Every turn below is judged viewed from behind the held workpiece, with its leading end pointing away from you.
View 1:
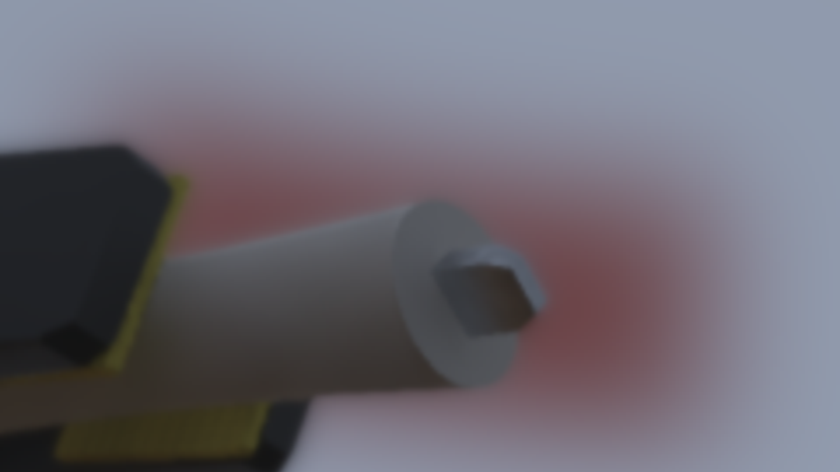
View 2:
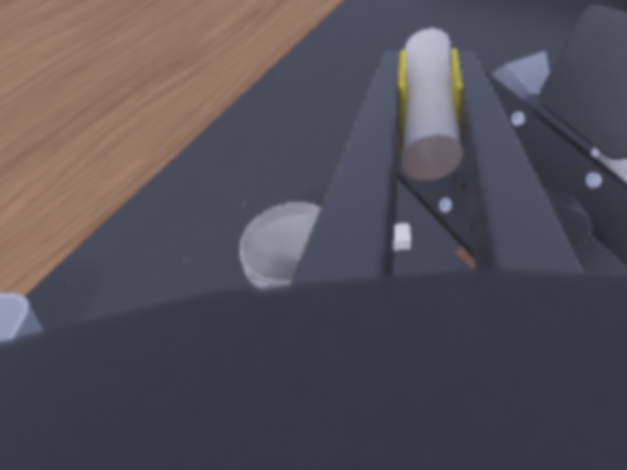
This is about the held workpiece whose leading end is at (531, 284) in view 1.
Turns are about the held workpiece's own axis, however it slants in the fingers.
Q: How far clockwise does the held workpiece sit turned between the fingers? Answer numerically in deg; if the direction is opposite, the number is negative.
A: -25.1
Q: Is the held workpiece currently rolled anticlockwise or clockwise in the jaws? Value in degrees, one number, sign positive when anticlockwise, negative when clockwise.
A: 25.1
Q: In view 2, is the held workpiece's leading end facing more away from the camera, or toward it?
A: away
